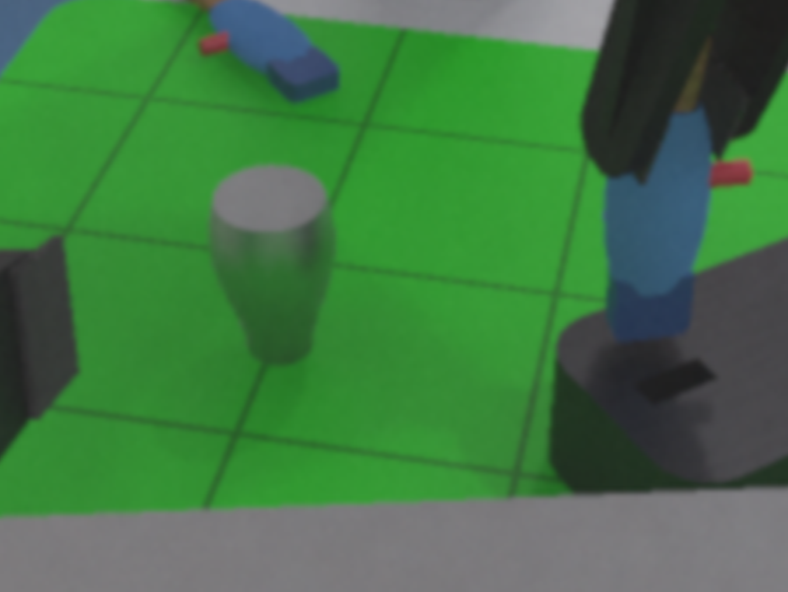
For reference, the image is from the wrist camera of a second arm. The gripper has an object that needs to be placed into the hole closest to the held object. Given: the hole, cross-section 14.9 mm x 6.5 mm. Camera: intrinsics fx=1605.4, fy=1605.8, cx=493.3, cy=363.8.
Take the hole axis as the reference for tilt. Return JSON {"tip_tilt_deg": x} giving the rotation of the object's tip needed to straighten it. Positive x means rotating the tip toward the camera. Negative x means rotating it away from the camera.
{"tip_tilt_deg": -5}
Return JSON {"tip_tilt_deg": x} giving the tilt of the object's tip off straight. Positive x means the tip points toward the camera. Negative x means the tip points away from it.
{"tip_tilt_deg": 5}
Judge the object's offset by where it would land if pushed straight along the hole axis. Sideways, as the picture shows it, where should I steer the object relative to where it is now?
Further right
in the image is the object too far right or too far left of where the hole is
too far left
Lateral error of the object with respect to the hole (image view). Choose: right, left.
Left
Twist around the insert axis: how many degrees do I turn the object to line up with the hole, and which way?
20°, counterclockwise
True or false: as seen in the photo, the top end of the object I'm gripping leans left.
True
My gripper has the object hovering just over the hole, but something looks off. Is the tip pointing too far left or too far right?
Too far right.
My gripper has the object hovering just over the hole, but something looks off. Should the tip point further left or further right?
Further left.
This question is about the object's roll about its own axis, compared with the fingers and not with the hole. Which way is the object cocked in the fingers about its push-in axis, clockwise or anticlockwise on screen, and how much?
clockwise, 20°
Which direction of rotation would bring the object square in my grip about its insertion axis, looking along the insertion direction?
Counterclockwise
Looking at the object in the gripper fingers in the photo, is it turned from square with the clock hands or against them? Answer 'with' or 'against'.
with
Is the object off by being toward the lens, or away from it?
Away from the lens, 9.6 mm.
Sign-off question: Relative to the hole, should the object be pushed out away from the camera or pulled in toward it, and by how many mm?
In toward the camera, 9.6 mm
